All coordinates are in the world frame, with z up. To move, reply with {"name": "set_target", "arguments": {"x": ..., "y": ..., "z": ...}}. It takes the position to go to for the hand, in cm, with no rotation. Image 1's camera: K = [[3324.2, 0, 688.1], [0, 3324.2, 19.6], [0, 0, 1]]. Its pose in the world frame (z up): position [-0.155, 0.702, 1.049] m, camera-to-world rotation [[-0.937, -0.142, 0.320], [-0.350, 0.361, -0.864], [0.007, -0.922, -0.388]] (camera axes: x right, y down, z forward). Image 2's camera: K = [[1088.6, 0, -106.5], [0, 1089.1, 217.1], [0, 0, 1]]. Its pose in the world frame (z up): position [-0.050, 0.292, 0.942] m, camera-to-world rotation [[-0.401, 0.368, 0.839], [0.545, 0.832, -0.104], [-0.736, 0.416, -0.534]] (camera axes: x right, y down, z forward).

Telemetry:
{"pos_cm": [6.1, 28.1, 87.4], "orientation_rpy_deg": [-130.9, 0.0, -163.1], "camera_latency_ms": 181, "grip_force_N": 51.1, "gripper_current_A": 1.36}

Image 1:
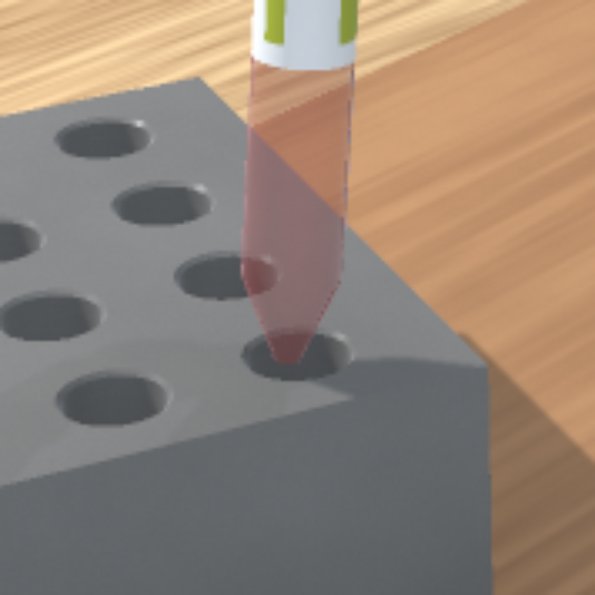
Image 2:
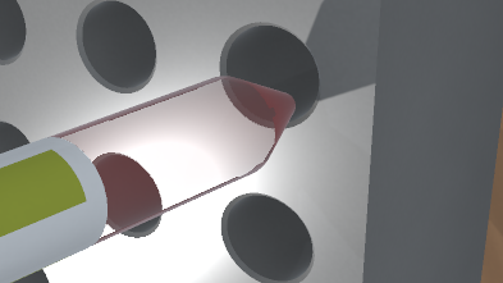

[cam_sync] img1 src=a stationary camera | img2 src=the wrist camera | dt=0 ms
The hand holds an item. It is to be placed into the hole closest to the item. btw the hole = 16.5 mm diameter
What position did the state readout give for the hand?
[6.1, 28.1, 87.4]
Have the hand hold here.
{"name": "set_target", "arguments": {"x": 6.1, "y": 28.1, "z": 87.4}}
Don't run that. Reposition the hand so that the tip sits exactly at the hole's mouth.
{"name": "set_target", "arguments": {"x": 6.2, "y": 27.6, "z": 87.2}}
